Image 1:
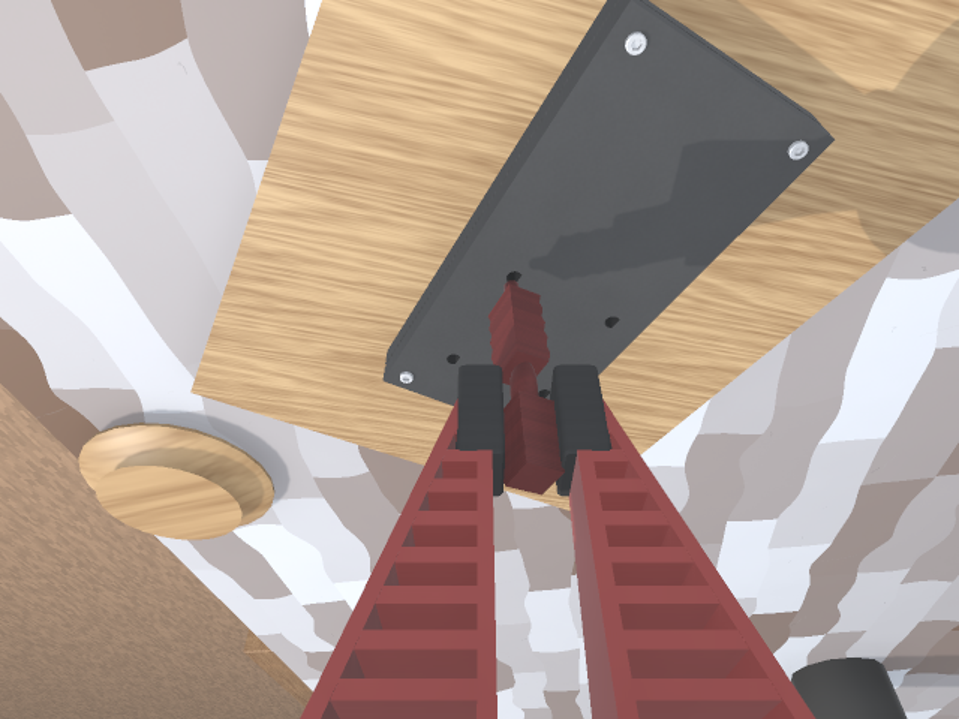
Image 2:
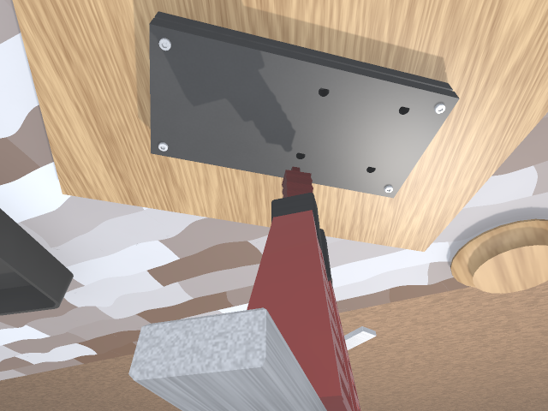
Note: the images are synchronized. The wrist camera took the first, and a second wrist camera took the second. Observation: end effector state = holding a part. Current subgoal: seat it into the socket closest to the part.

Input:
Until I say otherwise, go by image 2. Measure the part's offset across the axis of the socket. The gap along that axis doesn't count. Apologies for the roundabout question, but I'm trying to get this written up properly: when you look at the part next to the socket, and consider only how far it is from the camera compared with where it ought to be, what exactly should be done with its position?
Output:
Move it closer to the camera

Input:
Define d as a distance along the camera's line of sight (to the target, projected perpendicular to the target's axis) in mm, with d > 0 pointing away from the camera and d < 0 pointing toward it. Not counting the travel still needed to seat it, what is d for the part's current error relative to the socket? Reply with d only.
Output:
2

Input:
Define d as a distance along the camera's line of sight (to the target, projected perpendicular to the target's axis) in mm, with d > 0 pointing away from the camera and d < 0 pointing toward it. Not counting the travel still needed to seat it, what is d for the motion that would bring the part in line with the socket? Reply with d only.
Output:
-2

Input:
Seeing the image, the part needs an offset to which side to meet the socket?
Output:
The right

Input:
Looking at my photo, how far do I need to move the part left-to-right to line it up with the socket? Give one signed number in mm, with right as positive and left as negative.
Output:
+3 mm

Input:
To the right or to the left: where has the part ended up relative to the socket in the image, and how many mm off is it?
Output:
To the left, 3 mm

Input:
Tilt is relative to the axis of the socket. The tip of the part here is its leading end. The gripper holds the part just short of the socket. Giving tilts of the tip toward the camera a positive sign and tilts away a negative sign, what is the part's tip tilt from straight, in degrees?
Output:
-2.3°
